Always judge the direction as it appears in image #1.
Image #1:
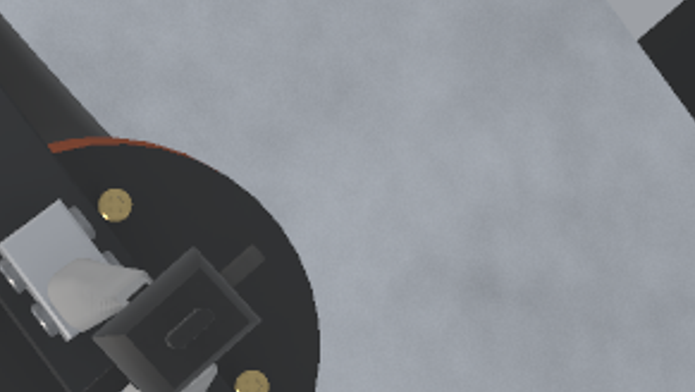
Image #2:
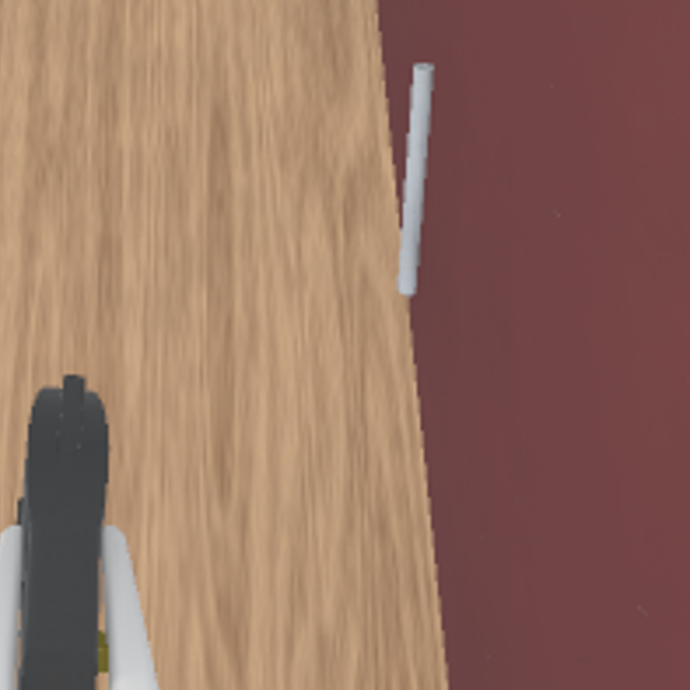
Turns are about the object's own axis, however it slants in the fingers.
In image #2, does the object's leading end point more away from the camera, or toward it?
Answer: Away

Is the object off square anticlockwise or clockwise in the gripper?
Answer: Anticlockwise
